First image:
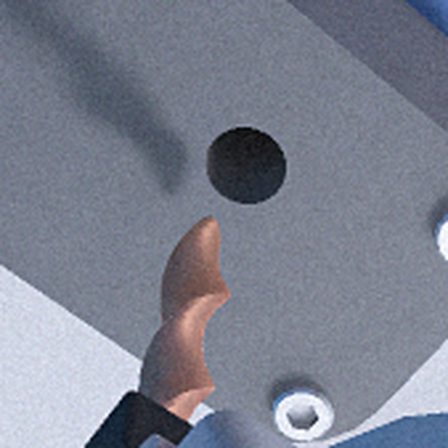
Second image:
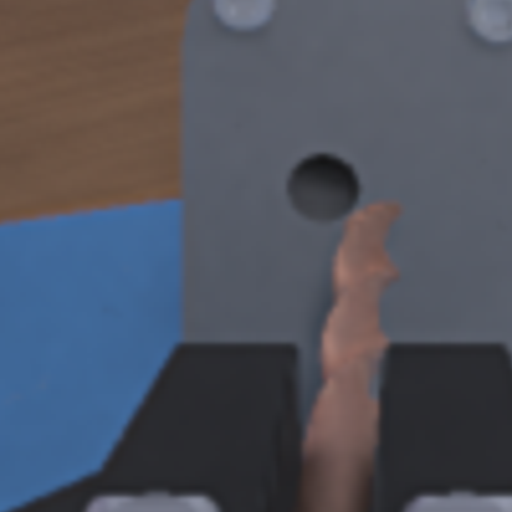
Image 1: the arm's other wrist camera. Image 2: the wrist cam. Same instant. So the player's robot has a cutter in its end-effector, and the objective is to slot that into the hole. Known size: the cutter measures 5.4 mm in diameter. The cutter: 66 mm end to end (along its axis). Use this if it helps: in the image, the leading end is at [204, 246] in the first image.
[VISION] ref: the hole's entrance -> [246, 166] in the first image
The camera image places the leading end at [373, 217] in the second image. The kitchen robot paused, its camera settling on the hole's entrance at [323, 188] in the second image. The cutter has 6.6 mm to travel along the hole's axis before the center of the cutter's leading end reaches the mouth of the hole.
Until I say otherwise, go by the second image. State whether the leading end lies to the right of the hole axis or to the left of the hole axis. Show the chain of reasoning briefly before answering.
Leading end at [373, 217], hole at [323, 188]
Gap along the axis ≈ 6.6 mm
Pushed straight in, it lands at [378, 189]
Its miss has a component of 54.0 px to the right
Scale that way ≈ 11.0 px/mm
Offset = 54.0 / 11.0 = 4.9 mm
So: Right
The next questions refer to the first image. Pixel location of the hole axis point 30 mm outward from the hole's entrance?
[218, 346]
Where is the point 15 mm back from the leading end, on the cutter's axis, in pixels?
[185, 340]
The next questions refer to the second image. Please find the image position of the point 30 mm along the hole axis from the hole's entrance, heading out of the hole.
[285, 335]
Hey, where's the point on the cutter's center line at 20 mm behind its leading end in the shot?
[361, 317]
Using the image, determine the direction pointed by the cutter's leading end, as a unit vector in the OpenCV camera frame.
[0.00, -0.27, 0.96]
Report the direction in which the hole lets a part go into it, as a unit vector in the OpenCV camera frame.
[0.02, -0.27, 0.96]
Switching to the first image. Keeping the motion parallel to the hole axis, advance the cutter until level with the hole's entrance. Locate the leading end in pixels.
[211, 210]
